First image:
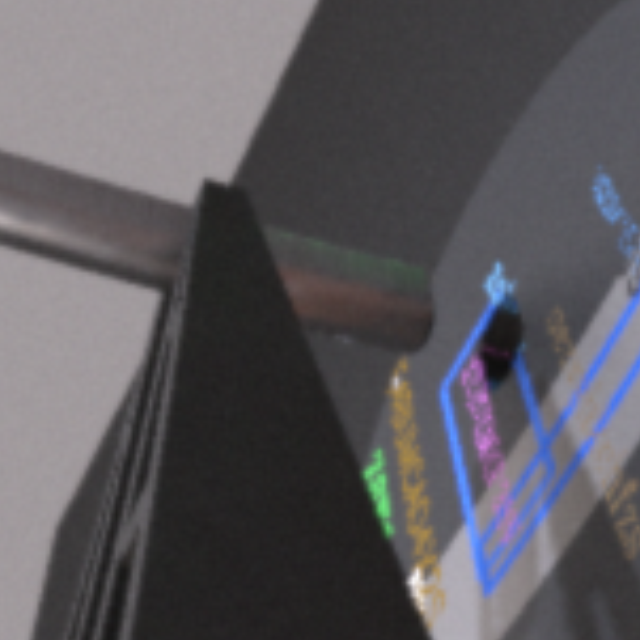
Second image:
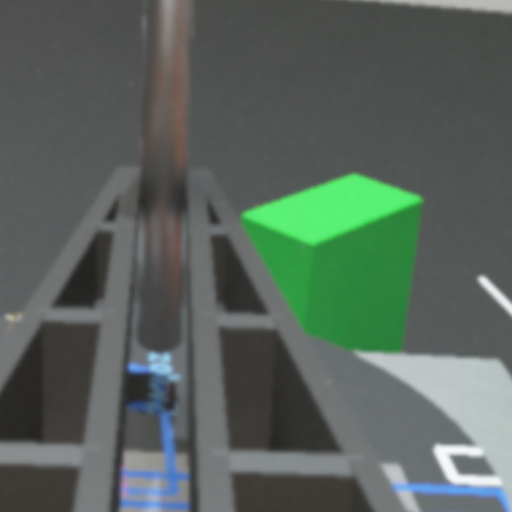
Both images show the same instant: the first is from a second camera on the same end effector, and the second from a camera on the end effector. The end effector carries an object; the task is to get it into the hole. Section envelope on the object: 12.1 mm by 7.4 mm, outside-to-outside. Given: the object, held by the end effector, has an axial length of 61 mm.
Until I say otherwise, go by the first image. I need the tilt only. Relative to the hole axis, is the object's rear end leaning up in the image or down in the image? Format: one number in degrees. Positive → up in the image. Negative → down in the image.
-5
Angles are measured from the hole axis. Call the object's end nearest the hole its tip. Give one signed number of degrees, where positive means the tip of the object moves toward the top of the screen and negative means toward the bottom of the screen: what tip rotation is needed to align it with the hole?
-5
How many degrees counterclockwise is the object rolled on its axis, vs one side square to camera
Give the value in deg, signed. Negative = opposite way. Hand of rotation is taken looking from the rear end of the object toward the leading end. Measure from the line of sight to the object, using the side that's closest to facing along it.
-33
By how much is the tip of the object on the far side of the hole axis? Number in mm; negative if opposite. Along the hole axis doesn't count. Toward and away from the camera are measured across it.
-1.1
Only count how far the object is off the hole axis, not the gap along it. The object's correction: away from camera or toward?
Away from the camera.
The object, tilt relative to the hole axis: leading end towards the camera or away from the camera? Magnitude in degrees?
1 degree away
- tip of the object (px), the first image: [421, 312]
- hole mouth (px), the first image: [498, 341]
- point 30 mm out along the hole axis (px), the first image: [258, 258]
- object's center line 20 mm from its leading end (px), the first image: [253, 269]
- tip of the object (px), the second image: [159, 335]
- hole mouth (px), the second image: [148, 390]
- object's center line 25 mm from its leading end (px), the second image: [163, 195]
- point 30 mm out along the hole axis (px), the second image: [164, 221]
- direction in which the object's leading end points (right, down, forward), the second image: [-0.02, 0.97, 0.26]
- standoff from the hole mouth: 10.4 mm
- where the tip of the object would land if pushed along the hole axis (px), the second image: [153, 393]
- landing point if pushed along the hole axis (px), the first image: [502, 340]
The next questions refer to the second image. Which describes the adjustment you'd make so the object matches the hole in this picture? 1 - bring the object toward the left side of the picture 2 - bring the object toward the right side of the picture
1
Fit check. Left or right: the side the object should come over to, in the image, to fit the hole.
Left
